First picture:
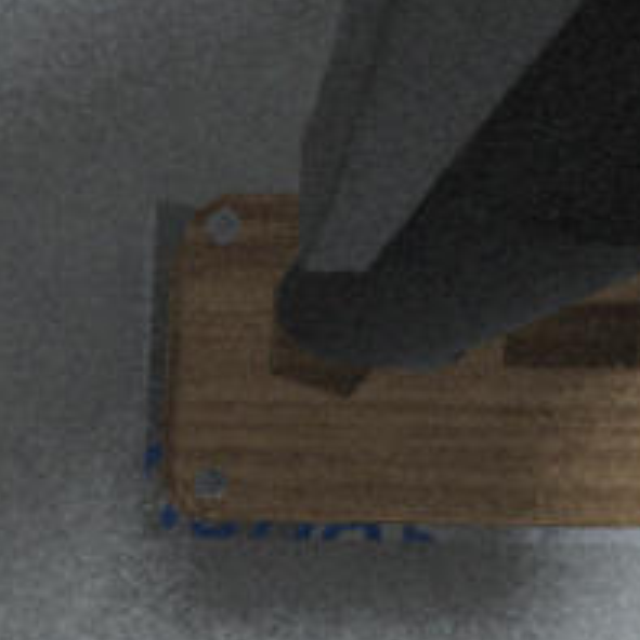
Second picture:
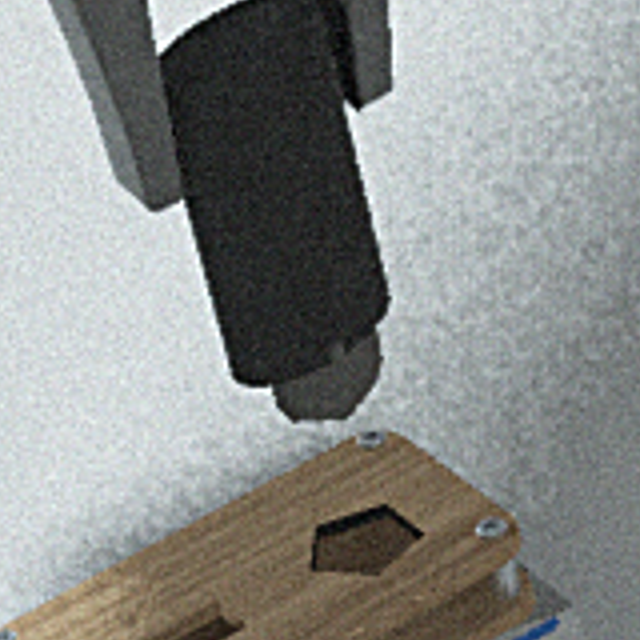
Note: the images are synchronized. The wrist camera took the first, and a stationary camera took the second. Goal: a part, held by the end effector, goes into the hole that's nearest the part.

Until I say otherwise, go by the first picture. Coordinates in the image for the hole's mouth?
(329, 330)
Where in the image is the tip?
(379, 305)
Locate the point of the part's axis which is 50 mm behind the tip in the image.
(550, 192)
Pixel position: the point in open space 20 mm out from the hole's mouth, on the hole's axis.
(368, 303)
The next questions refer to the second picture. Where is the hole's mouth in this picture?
(362, 541)
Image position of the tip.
(327, 397)
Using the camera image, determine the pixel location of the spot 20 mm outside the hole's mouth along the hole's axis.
(339, 450)
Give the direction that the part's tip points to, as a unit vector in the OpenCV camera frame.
[0.24, 0.78, 0.58]
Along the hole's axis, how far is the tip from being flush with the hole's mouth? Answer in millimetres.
29.5 mm
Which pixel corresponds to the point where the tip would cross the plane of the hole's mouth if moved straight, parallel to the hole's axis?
(362, 532)
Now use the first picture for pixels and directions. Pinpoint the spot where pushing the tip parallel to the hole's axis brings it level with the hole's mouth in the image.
(319, 345)
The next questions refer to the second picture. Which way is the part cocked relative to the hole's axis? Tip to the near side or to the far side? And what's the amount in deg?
0°
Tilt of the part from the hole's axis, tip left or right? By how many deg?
0°
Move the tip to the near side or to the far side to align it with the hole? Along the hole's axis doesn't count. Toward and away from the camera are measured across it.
near side
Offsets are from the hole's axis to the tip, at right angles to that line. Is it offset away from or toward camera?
Away
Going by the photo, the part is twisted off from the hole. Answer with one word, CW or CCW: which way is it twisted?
CCW
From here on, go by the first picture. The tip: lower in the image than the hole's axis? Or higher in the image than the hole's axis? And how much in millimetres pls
lower, 2.2 mm
